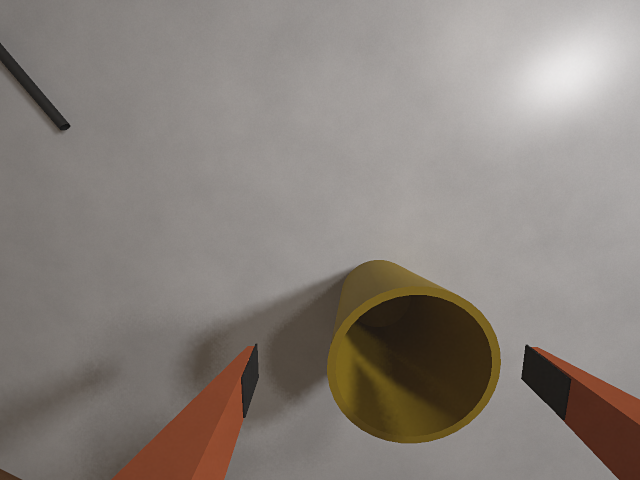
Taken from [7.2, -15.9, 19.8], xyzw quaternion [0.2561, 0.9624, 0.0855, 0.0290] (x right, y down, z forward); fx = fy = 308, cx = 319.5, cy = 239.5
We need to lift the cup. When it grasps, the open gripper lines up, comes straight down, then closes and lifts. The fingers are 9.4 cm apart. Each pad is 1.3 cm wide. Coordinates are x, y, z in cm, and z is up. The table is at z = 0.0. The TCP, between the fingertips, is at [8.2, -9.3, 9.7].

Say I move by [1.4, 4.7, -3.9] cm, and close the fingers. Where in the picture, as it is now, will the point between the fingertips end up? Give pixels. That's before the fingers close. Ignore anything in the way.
[393, 403]

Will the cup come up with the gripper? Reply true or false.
false

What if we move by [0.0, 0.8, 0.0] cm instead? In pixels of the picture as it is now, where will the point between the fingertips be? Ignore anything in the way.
[400, 379]

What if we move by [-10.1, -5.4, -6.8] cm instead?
[487, 114]

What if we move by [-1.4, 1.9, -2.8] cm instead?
[424, 344]

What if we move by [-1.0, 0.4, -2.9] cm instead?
[399, 321]

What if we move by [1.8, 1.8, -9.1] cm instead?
[349, 317]

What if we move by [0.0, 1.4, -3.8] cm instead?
[386, 339]
